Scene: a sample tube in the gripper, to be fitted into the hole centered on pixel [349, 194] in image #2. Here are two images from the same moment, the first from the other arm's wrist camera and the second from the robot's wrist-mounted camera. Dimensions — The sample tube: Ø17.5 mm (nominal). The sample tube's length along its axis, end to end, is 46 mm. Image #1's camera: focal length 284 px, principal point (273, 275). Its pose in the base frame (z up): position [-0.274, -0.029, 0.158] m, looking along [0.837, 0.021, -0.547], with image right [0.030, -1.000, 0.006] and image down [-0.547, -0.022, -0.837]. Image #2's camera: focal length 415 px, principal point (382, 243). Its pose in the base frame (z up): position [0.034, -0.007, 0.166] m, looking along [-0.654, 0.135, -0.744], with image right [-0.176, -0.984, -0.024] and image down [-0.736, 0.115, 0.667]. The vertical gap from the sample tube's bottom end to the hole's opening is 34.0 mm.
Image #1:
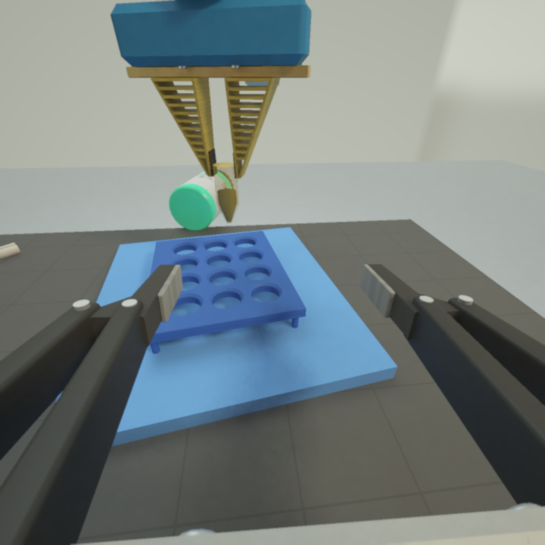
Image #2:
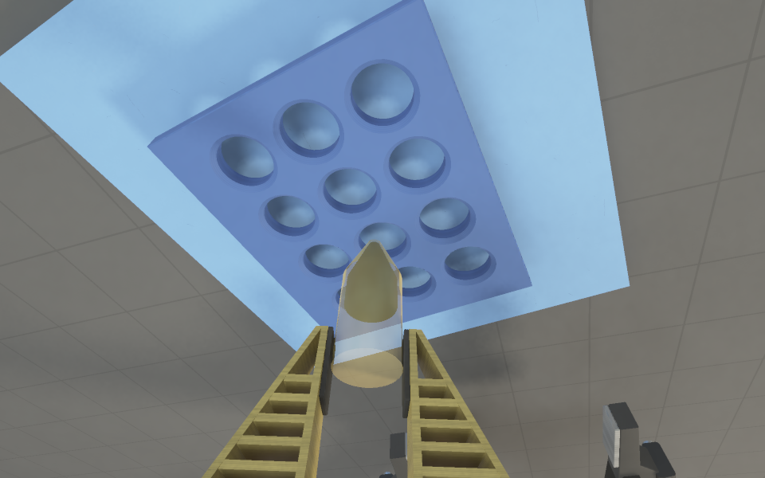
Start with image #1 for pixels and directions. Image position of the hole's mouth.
(218, 259)
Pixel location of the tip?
(229, 222)
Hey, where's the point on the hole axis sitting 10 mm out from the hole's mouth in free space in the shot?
(217, 249)
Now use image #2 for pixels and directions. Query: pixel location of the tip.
(374, 244)
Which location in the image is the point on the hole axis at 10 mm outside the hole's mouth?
(347, 210)
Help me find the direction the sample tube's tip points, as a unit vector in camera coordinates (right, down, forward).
[0.02, -0.66, 0.75]
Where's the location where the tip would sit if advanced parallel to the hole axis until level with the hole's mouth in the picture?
(377, 185)
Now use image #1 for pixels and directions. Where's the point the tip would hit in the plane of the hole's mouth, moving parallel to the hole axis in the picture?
(232, 258)
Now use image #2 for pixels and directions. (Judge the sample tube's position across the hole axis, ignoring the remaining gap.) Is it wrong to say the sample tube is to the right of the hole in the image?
No
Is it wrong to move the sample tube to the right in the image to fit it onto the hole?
Yes
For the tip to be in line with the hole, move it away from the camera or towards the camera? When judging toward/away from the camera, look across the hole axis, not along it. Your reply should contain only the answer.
Away
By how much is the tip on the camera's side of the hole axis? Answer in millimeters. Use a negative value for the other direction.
5.9
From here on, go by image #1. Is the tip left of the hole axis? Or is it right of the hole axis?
Right
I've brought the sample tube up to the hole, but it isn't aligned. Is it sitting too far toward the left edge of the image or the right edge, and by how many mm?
The right edge, 12.2 mm
